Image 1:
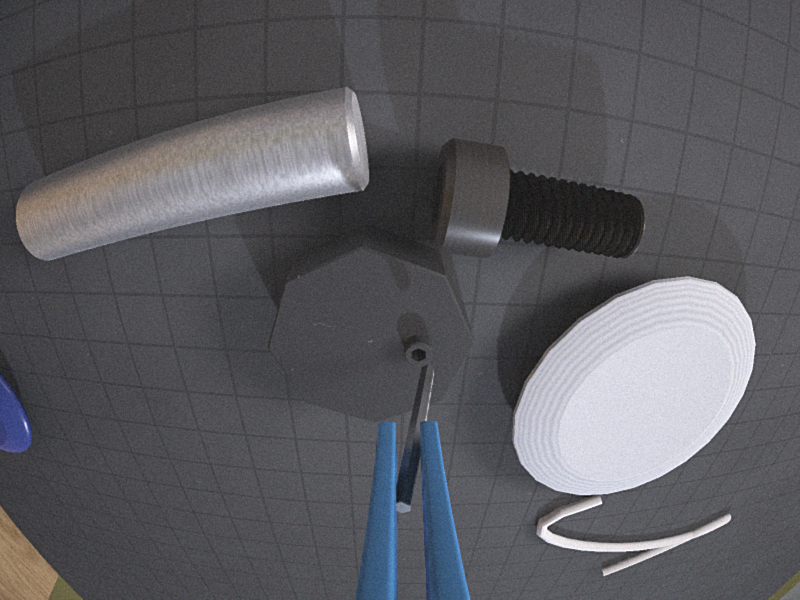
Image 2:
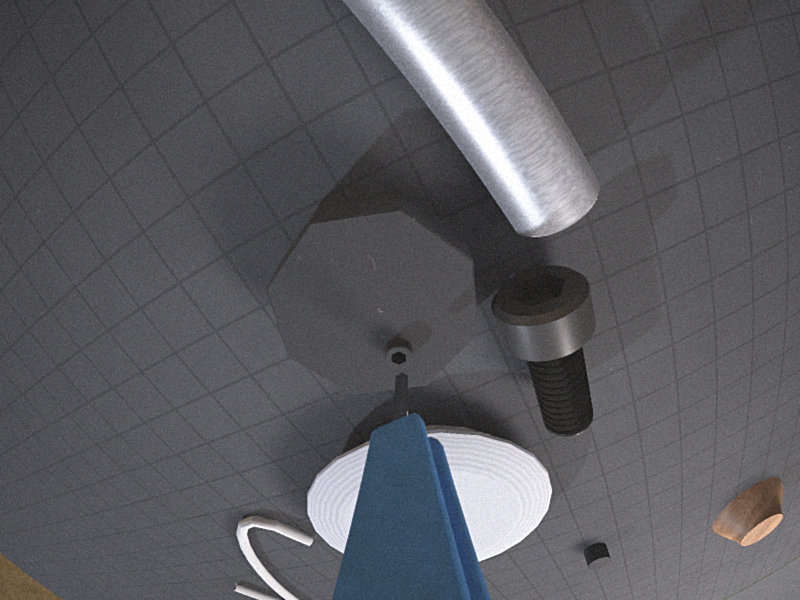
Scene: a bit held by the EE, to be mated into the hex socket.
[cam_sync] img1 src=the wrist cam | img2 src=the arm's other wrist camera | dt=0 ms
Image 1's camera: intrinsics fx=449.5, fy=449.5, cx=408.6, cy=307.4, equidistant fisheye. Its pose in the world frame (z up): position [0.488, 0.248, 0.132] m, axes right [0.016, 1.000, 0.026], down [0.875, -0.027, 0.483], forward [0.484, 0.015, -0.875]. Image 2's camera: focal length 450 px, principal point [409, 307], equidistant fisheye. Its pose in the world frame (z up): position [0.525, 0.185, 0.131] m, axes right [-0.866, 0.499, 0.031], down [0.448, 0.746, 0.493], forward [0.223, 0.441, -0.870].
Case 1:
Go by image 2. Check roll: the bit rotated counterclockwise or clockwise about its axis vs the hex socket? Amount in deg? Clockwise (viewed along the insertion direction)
0 degrees
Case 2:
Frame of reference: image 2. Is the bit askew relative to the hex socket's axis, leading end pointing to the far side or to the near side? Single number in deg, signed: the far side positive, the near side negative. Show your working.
If it were straight, the bit would be seen about 39° from end-on
It's seen about 29° from end-on
Its tail end leans 39 - 29 = 10° to the near side, so its leading end points to the far side
So: 10
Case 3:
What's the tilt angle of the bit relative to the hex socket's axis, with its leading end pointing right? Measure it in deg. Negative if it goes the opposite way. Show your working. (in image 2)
Leading end at [401, 378]
10 mm back along its center line: [401, 396]
If it were straight, that would be at [402, 401]
The difference has a component of 1.3 px left
At about 3.78 px/mm, that's 1.3 / 3.78 = 0.3 mm
Its tail end leans asin(0.3 / 10) = 2° that way, so its leading end points right
So: 2
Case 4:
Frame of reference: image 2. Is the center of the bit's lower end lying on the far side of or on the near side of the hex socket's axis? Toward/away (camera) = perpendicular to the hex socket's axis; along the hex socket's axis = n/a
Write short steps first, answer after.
Image 2: leading end at [401, 378], hex socket at [398, 358]
Image 1: leading end at [427, 370], hex socket at [418, 355]
Let g be the gap along the axis, d the offset away from image 2's camera, and s the offset to the right in image 2
s ≈ 0.8 mm
In image 2 it looks 5.8 mm out along the axis: 0.59 g + 0.81 d = 5.8
In image 1 it looks 2.3 mm across the axis (right is positive): 0.84 d + 0.54 s = 2.3
Solving: g = 6.8 mm, d = 2.2 mm
So: Far side
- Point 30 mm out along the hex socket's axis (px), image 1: [424, 426]
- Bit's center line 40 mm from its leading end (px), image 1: [408, 474]
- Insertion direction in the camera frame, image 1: [-0.03, -0.48, 0.88]
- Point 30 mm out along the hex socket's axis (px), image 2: [400, 430]
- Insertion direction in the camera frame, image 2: [-0.03, -0.49, 0.87]
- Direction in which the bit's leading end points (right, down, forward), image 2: [0.00, -0.34, 0.94]
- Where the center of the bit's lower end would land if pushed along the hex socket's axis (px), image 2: [401, 364]
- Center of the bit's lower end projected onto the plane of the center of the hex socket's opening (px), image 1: [426, 356]
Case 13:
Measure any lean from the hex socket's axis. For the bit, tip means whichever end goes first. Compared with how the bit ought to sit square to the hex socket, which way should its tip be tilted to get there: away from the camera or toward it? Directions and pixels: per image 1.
Toward it
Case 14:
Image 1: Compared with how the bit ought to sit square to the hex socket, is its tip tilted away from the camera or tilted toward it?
Away from the camera
